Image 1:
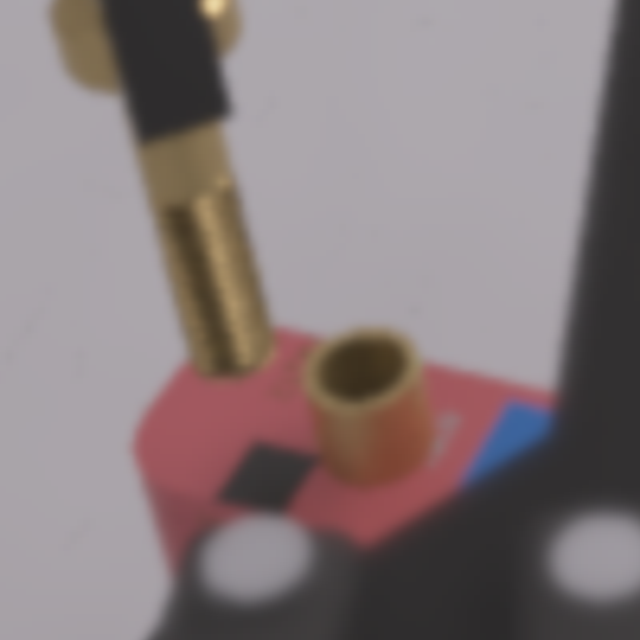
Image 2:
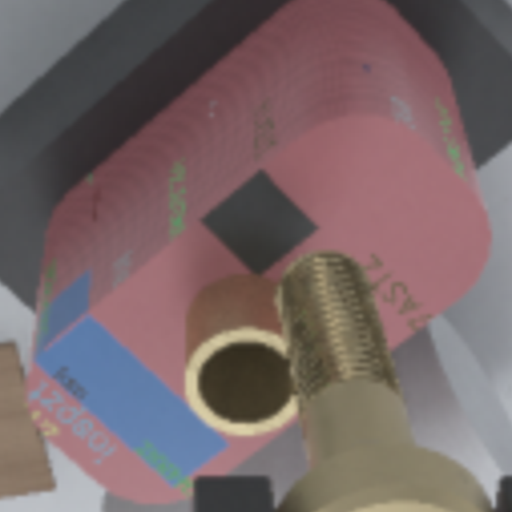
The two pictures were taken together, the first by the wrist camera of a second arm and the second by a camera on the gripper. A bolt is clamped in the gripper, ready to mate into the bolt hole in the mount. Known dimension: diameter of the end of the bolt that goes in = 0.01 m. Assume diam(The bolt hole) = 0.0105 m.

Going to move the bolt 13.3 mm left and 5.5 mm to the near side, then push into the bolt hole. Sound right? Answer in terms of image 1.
No. That move goes the wrong way. Tilt the bolt's rear end 3.2 degrees to the near side, pivoting on its tip. Shift the bolt 13.3 mm right and 5.5 mm to the near side. Then push it straight in.
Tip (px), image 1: (234, 354)
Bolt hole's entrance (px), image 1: (361, 368)
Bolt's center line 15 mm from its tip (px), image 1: (207, 251)
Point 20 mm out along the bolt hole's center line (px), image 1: (333, 236)
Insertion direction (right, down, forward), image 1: [0.07, 0.83, 0.55]
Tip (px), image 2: (323, 290)
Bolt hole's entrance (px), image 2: (246, 382)
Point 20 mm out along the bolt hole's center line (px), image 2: (251, 488)
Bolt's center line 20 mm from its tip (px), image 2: (347, 391)
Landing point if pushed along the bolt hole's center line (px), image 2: (322, 281)
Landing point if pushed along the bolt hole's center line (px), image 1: (237, 366)
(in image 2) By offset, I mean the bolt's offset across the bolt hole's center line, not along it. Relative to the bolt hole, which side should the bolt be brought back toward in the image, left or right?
Left
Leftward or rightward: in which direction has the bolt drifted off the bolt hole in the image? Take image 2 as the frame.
Rightward
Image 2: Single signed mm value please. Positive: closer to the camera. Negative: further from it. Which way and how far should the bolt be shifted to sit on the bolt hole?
-11.5
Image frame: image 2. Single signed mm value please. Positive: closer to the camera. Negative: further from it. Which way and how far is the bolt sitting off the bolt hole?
11.5
